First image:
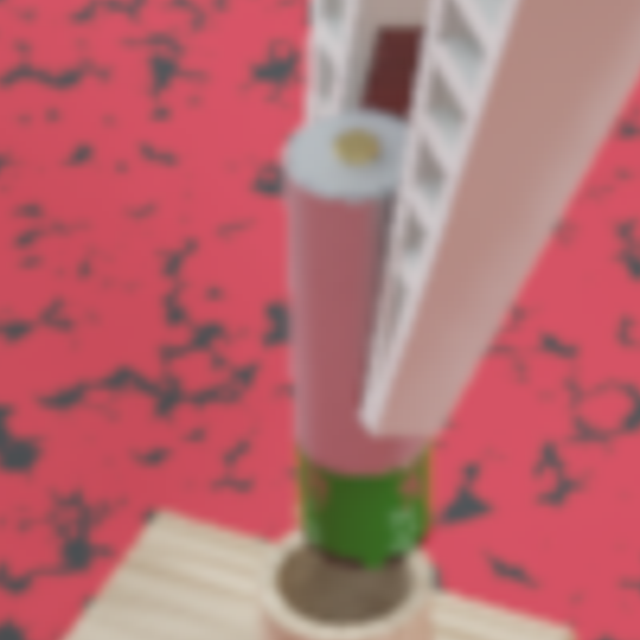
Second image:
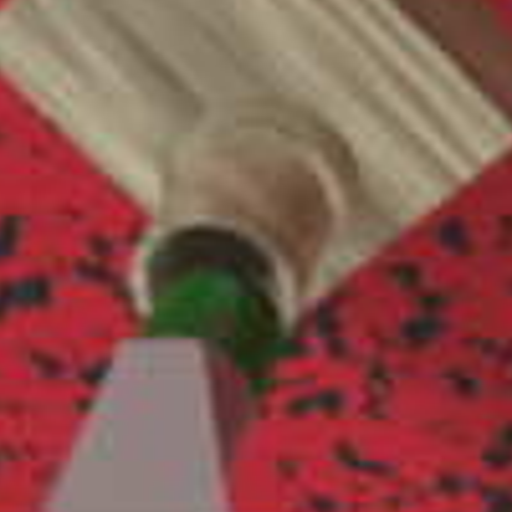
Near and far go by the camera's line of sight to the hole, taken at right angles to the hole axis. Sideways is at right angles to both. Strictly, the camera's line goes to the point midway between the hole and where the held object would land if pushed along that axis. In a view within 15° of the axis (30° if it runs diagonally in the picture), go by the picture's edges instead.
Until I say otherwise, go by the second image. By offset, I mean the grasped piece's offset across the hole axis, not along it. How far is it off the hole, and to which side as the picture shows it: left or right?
2.4 mm to the right
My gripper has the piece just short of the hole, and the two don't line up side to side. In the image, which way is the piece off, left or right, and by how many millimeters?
Right, 2.4 mm
